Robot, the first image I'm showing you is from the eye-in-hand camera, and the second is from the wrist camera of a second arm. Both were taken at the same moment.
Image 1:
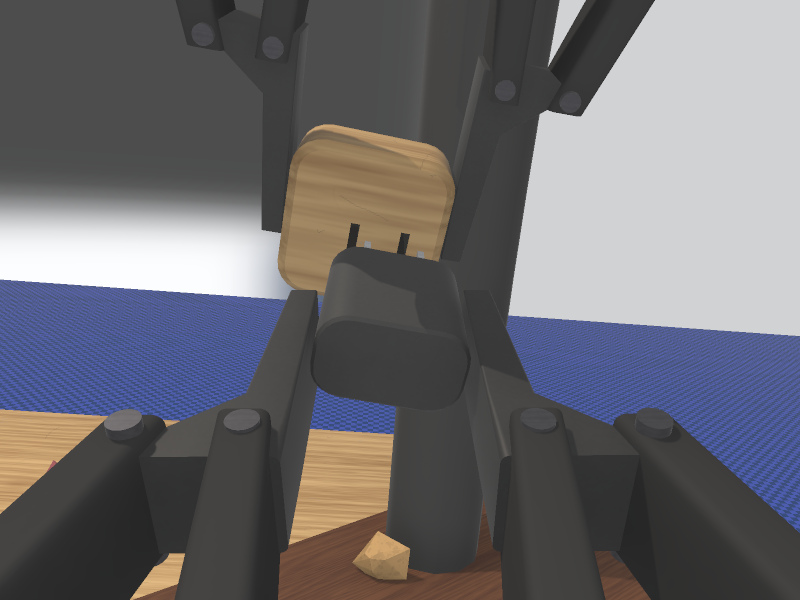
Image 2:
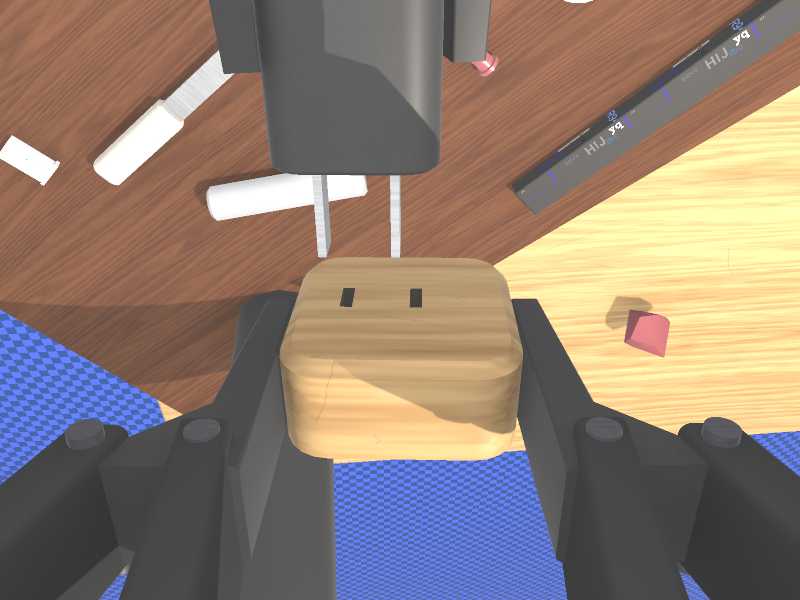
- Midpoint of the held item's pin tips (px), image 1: (391, 257)
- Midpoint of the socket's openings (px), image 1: (378, 241)
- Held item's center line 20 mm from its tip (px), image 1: (391, 294)
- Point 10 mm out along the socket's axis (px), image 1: (376, 257)
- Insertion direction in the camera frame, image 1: [0.00, -0.45, 0.89]
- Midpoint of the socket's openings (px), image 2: (381, 297)
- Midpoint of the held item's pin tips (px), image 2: (360, 251)
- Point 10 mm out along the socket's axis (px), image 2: (380, 248)
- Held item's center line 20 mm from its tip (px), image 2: (356, 140)
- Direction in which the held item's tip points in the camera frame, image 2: [0.01, 0.86, 0.50]
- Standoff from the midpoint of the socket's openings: 9.6 mm
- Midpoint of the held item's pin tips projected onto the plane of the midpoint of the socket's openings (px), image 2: (362, 298)
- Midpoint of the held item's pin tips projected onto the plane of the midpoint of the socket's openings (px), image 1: (392, 242)
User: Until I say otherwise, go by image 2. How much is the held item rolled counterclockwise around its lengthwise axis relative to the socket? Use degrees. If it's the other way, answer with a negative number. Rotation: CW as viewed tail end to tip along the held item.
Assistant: 0
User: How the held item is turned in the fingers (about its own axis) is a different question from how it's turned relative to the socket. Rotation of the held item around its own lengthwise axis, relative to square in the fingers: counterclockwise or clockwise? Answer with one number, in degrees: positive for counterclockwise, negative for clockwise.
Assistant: -11
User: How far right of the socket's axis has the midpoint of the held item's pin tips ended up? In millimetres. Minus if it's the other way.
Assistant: -3.6
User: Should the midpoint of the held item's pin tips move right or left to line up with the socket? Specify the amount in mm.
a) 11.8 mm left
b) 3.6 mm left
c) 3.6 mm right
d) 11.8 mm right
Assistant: c
